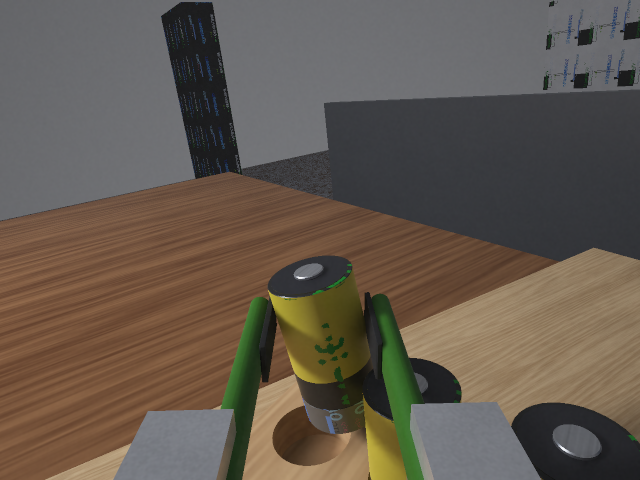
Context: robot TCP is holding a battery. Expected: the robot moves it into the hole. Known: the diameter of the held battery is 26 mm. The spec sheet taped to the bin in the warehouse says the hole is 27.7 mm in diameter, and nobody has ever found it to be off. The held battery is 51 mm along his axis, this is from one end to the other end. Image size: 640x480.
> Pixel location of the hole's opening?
(311, 432)
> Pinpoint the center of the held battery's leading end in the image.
(344, 404)
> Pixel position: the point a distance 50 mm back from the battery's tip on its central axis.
(309, 273)
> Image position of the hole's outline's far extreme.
(309, 404)
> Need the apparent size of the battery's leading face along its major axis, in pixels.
77 px
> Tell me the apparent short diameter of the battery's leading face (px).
54 px
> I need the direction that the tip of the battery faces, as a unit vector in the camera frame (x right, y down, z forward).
[0.23, 0.91, 0.35]
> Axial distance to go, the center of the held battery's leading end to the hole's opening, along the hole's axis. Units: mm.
11 mm
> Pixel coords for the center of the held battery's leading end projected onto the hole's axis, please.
(307, 406)
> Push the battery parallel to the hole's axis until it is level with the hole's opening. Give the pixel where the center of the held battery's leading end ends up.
(347, 429)
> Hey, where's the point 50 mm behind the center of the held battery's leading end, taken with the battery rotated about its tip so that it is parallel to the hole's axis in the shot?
(330, 270)
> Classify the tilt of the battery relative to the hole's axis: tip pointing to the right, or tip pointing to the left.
Right
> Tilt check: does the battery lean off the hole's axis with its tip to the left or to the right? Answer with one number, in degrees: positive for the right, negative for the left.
7
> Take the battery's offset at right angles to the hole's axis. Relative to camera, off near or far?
Near
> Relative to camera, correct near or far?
Far
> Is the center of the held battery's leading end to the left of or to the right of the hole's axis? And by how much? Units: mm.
Right, 13 mm
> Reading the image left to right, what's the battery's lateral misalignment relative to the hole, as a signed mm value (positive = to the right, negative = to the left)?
+13 mm
